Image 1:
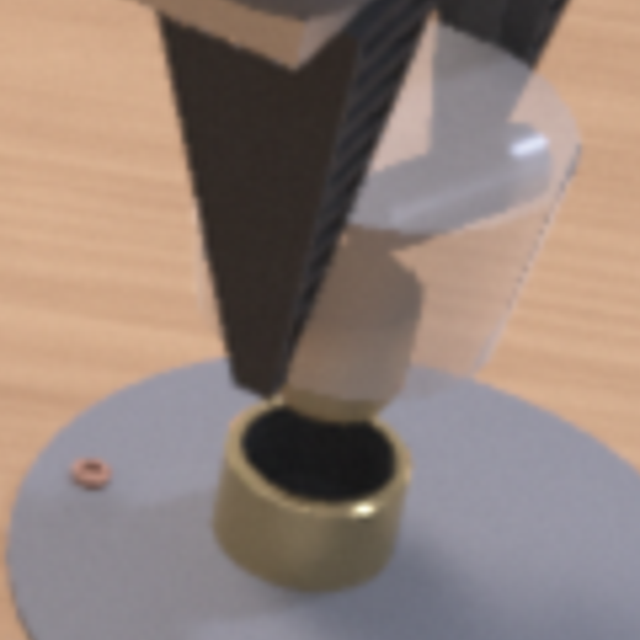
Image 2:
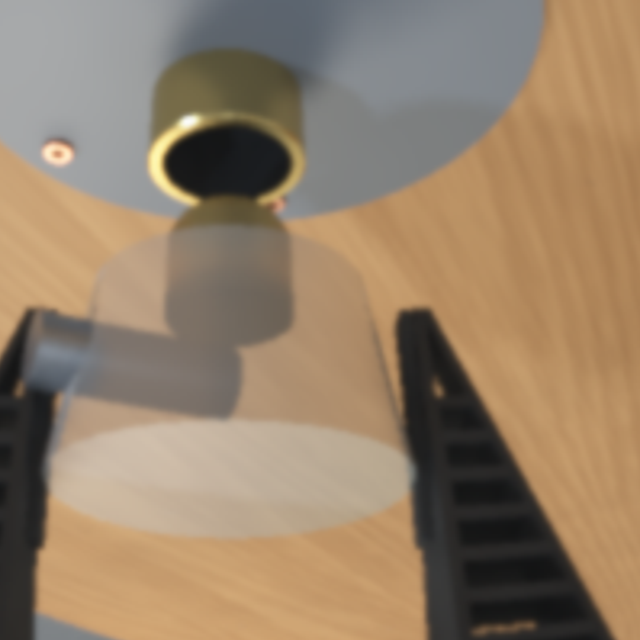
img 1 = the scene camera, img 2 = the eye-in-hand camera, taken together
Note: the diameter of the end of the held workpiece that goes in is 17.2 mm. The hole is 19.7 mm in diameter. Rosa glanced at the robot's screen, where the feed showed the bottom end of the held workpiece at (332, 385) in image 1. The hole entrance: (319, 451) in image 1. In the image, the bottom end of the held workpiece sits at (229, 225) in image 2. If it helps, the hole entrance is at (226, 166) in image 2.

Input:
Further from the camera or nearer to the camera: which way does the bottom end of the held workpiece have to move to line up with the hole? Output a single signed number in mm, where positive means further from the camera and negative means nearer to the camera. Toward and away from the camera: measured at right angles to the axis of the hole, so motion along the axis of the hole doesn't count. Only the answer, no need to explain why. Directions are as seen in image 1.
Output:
0.4
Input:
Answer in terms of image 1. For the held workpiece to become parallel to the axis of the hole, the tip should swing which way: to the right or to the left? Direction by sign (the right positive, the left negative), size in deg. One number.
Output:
0
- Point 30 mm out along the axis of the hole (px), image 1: (359, 252)
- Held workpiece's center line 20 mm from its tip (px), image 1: (359, 250)
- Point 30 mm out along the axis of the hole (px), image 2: (226, 350)
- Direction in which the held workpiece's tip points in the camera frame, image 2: [-0.01, -0.74, 0.67]
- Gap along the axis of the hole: 10.6 mm
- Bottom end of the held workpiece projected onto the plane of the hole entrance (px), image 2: (229, 165)
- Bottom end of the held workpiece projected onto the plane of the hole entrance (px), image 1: (318, 453)
